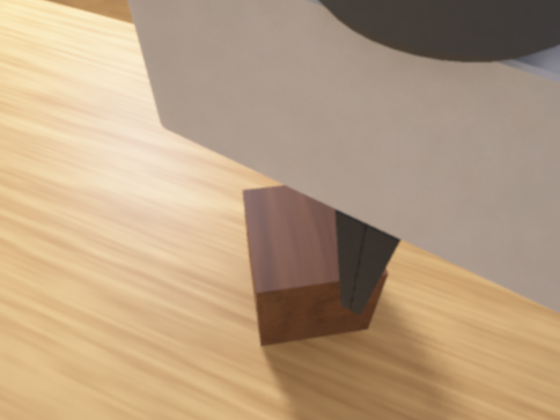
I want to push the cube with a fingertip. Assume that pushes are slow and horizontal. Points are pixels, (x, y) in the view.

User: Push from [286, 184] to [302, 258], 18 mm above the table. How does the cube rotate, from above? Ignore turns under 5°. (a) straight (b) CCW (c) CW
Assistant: a
